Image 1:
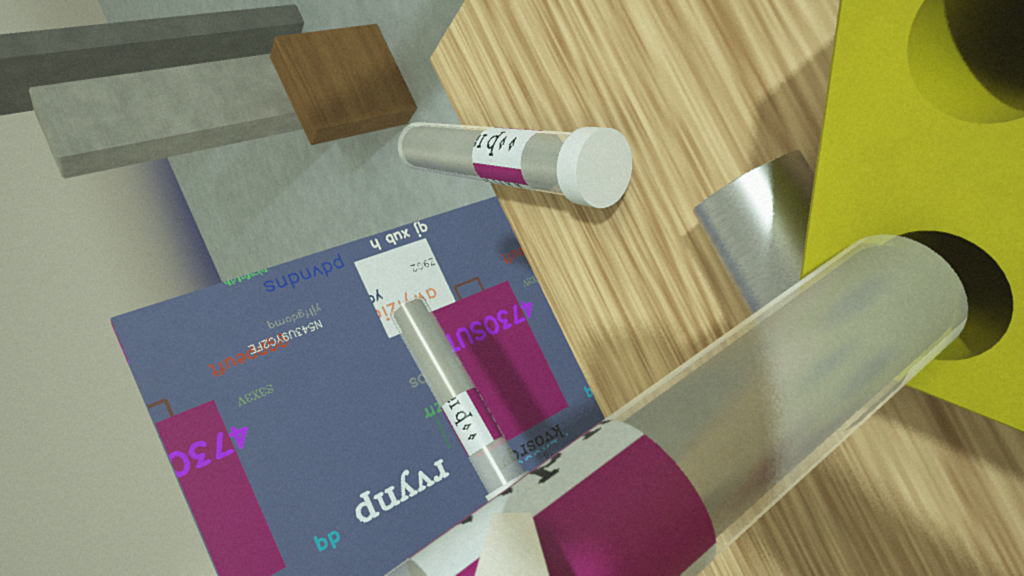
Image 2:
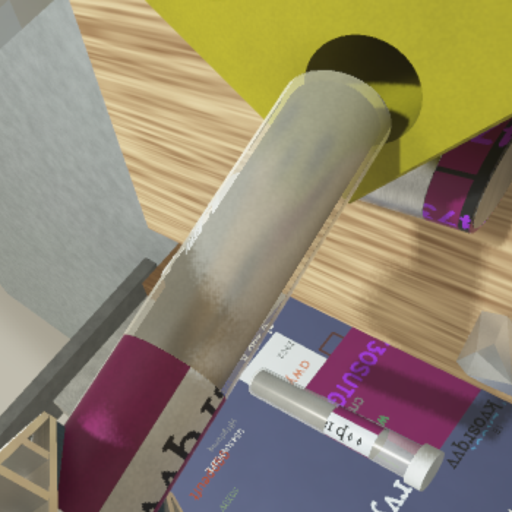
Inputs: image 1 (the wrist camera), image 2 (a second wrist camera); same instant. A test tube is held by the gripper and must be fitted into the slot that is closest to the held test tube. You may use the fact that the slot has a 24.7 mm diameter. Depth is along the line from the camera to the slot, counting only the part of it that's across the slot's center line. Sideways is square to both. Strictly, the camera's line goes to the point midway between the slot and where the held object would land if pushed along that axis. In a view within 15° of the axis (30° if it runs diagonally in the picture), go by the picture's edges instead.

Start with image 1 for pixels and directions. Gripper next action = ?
Swing the test tube's back end 2° up in the image and 9° closer to the camera, pivoting on its tip. Shift the test tube 4 mm down in the image and 2 mm closer to the camera. Then guide it straight in.
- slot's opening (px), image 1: (931, 296)
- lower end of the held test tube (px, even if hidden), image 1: (899, 291)
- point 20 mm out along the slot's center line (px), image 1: (877, 337)
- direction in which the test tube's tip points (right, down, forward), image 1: [0.79, -0.44, 0.43]
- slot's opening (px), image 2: (359, 94)
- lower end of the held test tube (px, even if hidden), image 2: (335, 112)
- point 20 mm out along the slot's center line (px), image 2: (301, 159)
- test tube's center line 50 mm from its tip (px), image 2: (211, 307)
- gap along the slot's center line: 3 mm
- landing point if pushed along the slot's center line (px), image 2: (343, 103)
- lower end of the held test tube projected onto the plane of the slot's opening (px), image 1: (907, 286)
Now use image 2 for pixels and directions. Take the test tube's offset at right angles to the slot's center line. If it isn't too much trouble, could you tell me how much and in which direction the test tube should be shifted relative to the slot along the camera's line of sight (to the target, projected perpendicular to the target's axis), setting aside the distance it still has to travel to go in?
4 mm toward the camera
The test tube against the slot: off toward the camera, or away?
away
